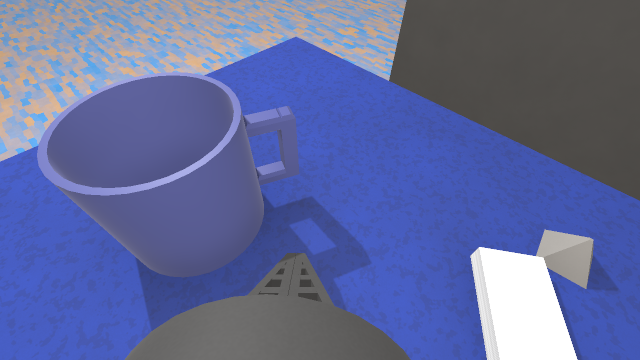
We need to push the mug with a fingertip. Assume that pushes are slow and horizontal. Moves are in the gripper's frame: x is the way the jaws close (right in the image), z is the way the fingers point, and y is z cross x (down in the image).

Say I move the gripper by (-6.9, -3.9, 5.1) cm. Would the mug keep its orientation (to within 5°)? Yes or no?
No
